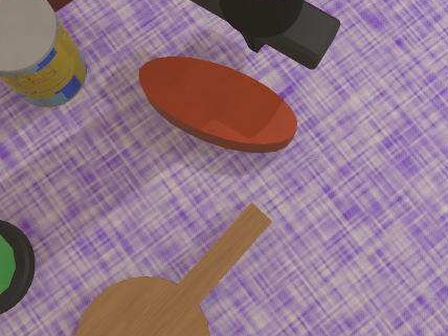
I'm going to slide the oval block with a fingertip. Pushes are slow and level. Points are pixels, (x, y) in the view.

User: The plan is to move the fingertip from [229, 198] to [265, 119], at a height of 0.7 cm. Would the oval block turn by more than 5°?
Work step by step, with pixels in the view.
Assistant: In the view, it goes mostly up.
The center of mass is at [217, 105]. Projected to the push's height, it's at [218, 109].
The push's line passes right of the center of mass.
Pushing up, right of the center of mass, turns it counterclockwise.
Answer: Yes.
